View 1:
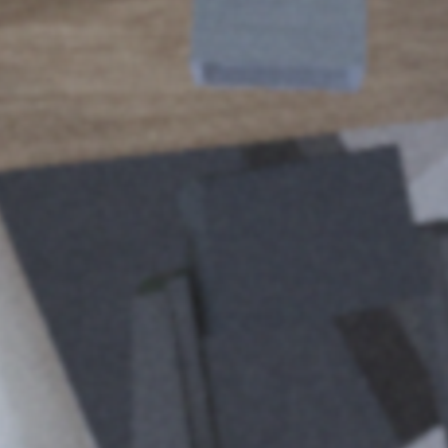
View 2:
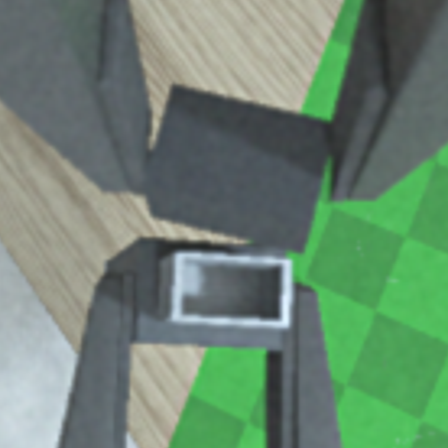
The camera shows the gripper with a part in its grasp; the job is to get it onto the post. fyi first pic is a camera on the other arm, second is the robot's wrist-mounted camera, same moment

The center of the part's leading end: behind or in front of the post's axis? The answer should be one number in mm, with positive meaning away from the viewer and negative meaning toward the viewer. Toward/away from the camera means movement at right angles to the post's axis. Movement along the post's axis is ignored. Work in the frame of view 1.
+13.2
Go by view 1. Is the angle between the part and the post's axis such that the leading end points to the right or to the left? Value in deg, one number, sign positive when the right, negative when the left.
-12
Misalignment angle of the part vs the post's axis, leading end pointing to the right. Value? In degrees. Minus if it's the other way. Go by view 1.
-12
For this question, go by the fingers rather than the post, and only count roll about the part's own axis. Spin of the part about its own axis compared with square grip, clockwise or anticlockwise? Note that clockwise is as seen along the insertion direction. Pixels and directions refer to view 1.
clockwise
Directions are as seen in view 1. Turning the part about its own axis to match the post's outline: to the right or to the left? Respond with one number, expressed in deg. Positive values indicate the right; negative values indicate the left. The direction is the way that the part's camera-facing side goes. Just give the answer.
-12
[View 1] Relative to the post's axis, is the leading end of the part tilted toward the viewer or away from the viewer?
toward
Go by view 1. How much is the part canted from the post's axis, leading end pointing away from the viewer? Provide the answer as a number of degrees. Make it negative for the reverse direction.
-9
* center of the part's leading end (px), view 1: [284, 165]
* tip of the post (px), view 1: [277, 76]
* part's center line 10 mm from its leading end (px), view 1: [302, 263]
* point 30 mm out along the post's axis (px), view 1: [266, 417]
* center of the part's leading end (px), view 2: [239, 189]
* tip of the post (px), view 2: [233, 289]
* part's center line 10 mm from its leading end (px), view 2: [239, 166]
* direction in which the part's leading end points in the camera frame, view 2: [0.00, 0.33, 0.94]
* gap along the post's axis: 5.9 mm
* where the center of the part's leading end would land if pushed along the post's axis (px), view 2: [230, 195]
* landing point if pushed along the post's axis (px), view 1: [286, 109]
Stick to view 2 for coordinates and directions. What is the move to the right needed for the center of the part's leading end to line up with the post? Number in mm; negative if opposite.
+0.4
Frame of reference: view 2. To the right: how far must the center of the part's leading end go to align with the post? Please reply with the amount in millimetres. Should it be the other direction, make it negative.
+0.4
